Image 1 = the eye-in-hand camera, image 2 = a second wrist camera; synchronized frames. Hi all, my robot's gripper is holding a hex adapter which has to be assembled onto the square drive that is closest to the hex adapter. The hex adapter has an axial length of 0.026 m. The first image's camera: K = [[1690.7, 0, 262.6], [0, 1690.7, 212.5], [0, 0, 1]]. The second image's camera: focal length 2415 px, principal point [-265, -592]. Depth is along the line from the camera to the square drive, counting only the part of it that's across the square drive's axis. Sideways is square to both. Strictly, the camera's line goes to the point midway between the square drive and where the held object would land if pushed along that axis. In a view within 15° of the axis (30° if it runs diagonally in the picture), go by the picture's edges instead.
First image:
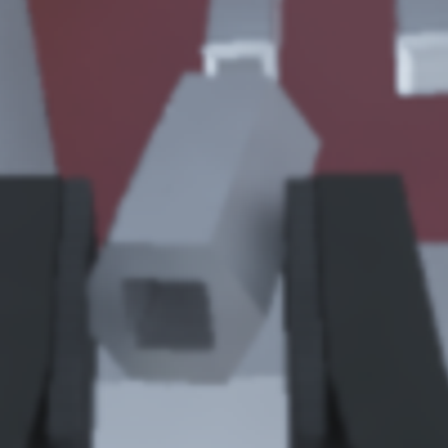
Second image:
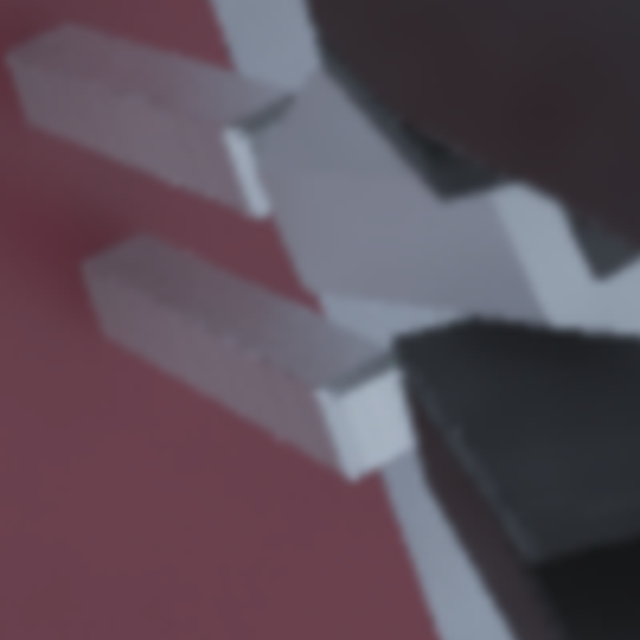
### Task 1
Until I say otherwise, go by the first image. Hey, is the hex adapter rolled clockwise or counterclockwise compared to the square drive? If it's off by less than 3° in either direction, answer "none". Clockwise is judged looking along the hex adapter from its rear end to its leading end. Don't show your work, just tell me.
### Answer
none

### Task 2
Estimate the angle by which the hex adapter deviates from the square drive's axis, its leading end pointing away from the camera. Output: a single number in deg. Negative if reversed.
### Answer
1

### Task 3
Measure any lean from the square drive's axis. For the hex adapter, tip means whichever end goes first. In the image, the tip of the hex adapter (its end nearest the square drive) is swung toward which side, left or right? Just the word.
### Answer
right
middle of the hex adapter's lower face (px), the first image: [235, 138]
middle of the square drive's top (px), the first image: [240, 77]
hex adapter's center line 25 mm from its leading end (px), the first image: [172, 306]
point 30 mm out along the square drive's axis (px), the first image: [224, 276]
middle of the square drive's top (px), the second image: [285, 156]
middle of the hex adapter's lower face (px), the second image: [364, 184]
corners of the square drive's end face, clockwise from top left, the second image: [238, 134], [305, 102], [332, 178], [266, 210]
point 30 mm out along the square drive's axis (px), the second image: [555, 250]
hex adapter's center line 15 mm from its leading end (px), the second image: [497, 190]
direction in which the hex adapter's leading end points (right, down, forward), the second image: [-0.26, 0.28, 0.93]
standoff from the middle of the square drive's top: 10.2 mm
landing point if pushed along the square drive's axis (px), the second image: [284, 156]
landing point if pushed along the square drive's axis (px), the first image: [240, 78]
